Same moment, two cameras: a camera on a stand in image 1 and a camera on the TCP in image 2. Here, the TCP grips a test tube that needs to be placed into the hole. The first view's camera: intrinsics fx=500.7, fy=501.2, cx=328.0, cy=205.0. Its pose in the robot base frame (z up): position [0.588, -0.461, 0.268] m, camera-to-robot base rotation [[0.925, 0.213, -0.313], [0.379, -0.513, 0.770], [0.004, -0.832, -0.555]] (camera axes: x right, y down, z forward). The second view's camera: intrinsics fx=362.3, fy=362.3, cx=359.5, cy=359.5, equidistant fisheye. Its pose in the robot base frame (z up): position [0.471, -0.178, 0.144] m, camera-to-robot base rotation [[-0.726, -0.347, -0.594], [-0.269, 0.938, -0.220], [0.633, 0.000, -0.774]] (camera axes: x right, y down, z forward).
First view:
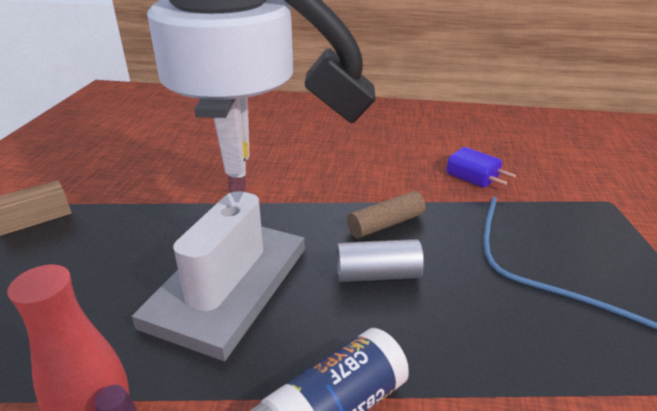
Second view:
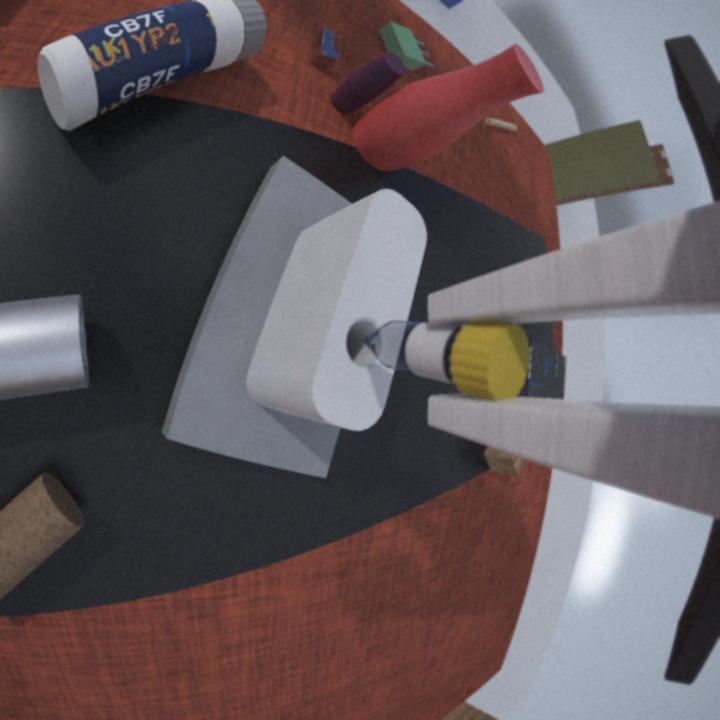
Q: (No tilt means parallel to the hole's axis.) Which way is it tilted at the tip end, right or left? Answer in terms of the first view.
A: left
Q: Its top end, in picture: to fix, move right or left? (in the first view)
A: left
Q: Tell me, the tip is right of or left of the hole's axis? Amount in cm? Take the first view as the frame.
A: 0.57 cm right
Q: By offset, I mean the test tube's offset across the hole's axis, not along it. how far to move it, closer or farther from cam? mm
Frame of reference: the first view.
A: farther, 1.9 mm
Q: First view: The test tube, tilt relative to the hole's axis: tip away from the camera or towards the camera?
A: Towards
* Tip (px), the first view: (236, 201)
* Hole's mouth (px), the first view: (229, 210)
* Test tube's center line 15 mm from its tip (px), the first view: (236, 182)
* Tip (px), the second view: (368, 340)
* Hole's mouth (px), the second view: (366, 343)
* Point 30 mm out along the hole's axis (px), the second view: (447, 339)
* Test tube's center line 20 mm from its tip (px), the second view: (420, 348)
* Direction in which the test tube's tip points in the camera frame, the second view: [-0.57, -0.14, 0.81]
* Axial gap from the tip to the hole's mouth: 0.80 cm
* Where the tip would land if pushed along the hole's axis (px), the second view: (350, 341)
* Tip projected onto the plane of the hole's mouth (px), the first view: (238, 210)
